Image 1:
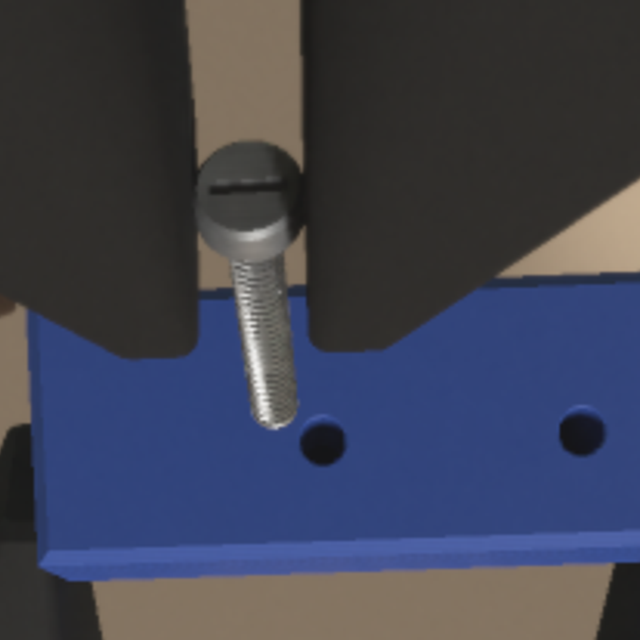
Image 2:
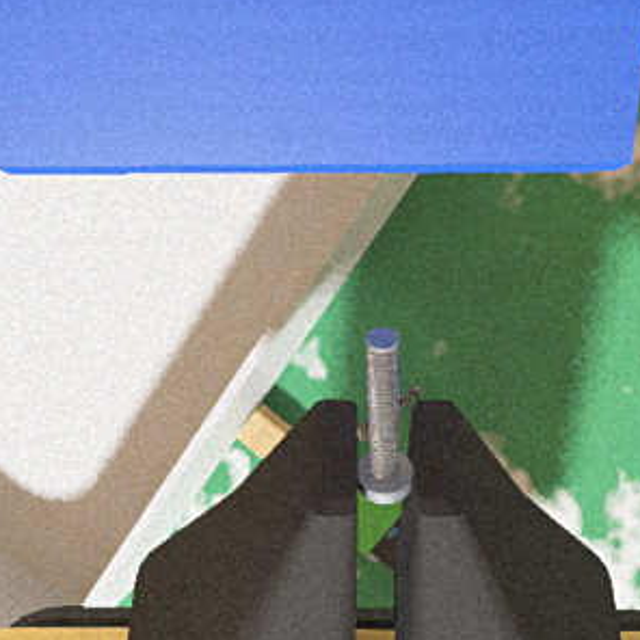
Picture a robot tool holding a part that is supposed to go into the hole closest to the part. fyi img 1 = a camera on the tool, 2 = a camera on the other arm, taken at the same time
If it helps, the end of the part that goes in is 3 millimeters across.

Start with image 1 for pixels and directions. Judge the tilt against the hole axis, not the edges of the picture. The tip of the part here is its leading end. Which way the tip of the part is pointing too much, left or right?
It points too much to the right.

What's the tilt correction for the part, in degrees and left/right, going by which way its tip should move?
2° left

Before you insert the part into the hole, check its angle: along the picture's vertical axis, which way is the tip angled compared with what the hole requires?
Down

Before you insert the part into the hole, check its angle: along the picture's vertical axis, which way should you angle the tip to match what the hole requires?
Up

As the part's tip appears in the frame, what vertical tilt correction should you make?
Tip tilted up

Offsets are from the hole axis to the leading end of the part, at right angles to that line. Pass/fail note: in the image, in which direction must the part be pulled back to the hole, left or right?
Right
